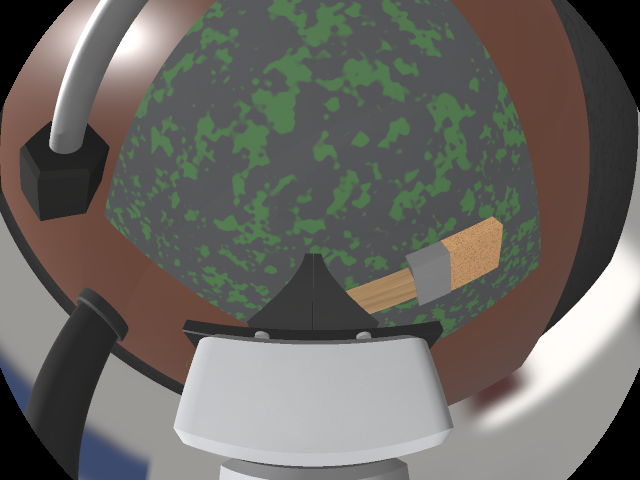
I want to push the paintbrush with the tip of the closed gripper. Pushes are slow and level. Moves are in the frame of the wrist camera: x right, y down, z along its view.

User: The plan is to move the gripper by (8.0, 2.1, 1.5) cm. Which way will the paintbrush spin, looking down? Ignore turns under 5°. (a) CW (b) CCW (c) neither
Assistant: c

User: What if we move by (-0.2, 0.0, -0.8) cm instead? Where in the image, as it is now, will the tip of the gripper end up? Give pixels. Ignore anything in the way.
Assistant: (309, 258)
